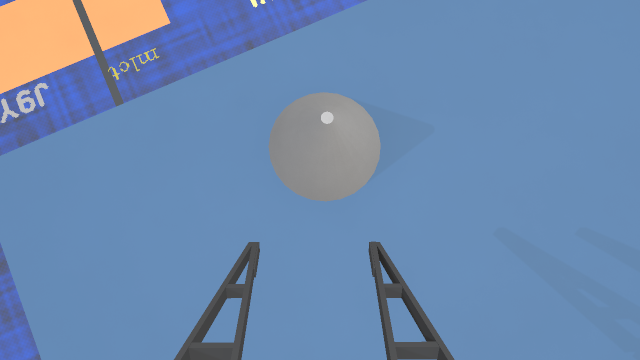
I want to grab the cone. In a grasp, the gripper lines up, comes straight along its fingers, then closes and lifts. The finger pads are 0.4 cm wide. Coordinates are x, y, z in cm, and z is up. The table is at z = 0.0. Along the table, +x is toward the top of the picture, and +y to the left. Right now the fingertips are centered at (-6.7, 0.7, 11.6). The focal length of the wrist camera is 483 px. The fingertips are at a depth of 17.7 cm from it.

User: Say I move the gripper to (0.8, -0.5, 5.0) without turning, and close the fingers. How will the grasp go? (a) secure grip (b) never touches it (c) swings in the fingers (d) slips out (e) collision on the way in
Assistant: d

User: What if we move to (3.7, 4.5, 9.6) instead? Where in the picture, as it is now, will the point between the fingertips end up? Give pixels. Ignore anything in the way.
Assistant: (229, 12)

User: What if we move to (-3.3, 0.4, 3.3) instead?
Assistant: (320, 189)

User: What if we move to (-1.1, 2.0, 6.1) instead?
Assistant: (289, 137)

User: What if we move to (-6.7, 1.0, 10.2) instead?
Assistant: (307, 247)

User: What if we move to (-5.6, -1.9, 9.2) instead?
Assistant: (376, 221)

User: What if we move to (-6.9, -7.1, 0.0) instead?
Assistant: (444, 256)

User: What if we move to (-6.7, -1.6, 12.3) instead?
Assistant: (381, 245)

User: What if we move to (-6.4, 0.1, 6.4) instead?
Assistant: (327, 243)
